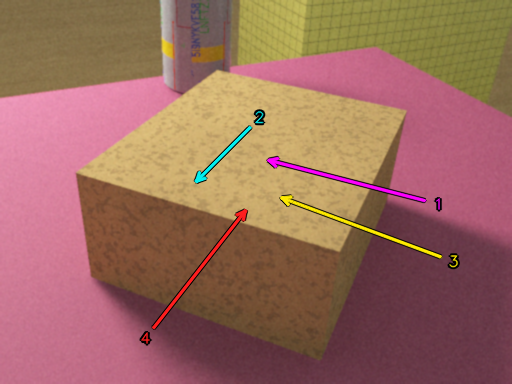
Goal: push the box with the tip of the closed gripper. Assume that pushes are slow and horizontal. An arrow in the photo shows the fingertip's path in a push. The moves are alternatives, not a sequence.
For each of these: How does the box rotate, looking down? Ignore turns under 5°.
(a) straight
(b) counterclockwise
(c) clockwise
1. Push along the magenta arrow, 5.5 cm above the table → a
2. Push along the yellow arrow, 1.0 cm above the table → b
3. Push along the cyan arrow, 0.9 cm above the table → b
